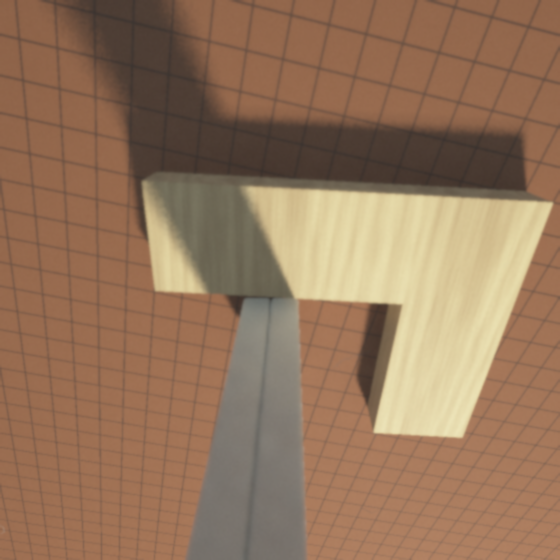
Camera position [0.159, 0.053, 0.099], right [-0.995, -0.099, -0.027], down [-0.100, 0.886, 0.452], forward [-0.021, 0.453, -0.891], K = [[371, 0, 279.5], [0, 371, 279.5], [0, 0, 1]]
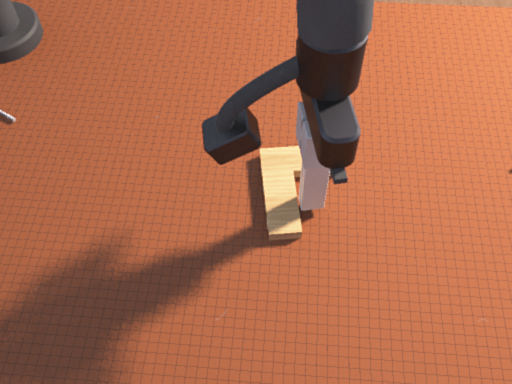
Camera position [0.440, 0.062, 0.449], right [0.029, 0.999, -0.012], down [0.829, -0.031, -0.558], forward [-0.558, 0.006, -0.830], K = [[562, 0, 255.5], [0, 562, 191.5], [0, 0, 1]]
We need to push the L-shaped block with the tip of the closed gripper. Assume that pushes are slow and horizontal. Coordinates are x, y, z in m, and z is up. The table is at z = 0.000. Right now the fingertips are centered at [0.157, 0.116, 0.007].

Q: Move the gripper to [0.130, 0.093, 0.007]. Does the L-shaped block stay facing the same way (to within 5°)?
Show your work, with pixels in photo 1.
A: The push goes from [271, 327] to [380, 267].
In photo 1, it goes mostly right.
The center of mass is at [371, 288].
The push's line passes above the center of mass.
Pushing right, above the center of mass, turns it clockwise.
Answer: No

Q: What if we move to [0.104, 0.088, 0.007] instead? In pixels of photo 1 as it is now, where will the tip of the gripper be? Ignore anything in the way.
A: [477, 259]

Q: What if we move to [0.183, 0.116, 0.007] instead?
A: [184, 318]

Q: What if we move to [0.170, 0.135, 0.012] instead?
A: [225, 382]
